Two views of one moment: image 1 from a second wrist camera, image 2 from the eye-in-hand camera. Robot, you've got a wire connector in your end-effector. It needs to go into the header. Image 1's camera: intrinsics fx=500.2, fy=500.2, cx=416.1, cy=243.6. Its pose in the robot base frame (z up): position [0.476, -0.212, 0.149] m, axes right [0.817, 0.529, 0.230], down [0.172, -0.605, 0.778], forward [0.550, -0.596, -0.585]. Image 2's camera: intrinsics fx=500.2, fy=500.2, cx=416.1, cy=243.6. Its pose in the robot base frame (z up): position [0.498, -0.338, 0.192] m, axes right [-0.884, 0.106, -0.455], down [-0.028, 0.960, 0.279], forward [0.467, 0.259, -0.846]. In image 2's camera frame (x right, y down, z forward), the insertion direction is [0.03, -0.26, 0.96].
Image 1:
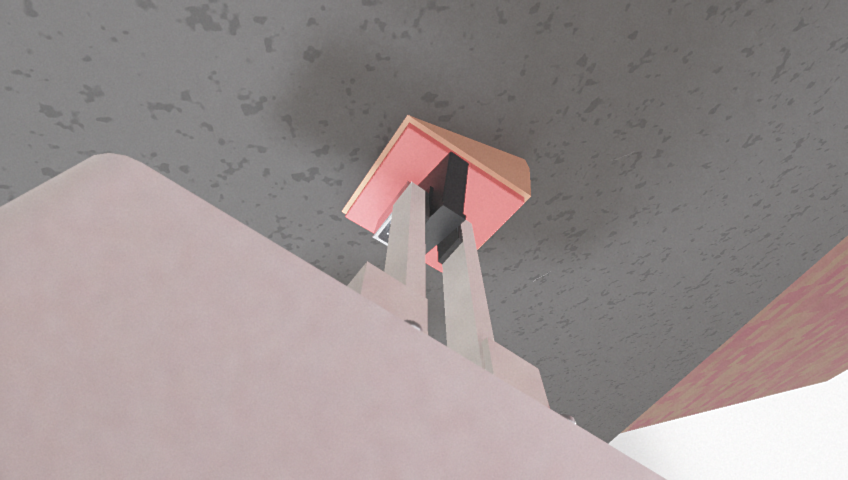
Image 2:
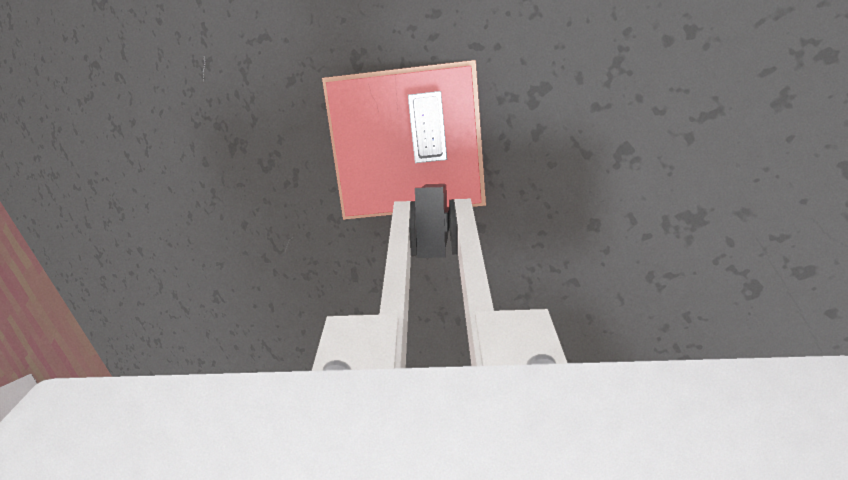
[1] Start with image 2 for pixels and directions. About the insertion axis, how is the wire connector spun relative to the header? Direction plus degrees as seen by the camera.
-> CW 3°

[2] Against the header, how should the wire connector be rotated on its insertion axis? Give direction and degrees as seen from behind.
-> Anticlockwise 3°

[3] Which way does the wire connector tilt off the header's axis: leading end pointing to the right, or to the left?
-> Right

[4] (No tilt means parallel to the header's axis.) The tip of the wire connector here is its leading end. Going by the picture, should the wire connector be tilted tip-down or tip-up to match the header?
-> tip-up

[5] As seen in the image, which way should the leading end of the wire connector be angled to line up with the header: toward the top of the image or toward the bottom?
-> top

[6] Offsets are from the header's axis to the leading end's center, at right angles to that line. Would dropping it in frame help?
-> No

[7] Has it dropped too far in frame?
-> Yes

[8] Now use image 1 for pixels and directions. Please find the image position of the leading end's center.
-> (442, 175)

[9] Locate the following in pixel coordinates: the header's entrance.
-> (399, 226)

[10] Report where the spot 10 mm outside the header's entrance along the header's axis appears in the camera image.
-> (395, 242)

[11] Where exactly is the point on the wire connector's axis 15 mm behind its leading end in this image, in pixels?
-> (437, 202)

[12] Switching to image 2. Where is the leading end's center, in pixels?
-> (436, 211)

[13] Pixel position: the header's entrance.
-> (427, 127)

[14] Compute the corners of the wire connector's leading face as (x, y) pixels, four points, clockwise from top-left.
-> (423, 184), (446, 183), (448, 239), (425, 239)

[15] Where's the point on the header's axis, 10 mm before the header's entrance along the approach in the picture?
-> (427, 129)

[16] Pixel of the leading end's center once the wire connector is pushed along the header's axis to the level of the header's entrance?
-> (436, 211)

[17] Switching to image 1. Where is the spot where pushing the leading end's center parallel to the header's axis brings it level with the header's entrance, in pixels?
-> (442, 173)

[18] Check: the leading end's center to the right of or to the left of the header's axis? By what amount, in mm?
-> Right, 11.2 mm

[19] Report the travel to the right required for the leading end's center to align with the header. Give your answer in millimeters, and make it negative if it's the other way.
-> -11.2
